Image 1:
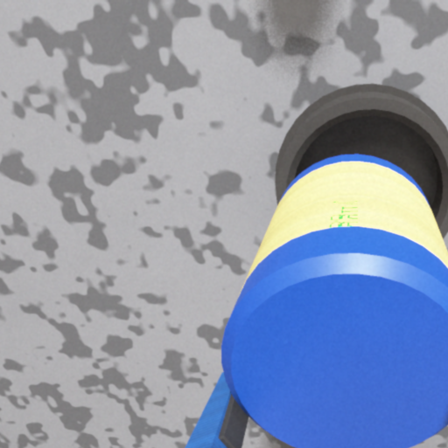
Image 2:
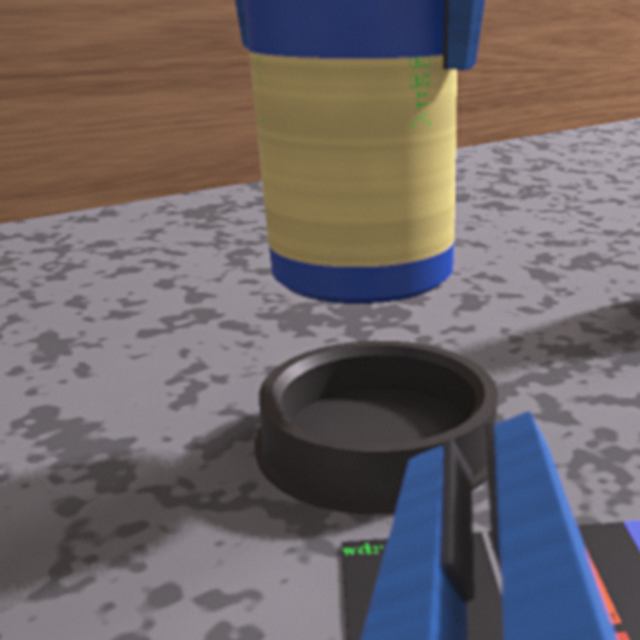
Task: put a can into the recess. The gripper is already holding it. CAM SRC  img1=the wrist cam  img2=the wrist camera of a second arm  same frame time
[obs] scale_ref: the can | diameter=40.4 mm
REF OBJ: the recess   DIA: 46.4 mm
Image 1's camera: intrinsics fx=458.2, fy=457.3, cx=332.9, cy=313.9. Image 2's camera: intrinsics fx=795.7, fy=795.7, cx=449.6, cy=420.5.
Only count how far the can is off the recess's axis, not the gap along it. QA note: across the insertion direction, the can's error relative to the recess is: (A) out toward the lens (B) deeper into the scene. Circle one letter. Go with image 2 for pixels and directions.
B
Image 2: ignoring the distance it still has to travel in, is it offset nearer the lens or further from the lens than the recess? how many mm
further from the lens, 4 mm
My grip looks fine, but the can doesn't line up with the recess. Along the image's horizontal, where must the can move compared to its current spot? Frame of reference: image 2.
To the right of it.
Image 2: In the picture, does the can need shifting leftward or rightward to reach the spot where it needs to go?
It needs shifting rightward.
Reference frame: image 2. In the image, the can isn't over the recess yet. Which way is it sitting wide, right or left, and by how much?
Left, 3 mm
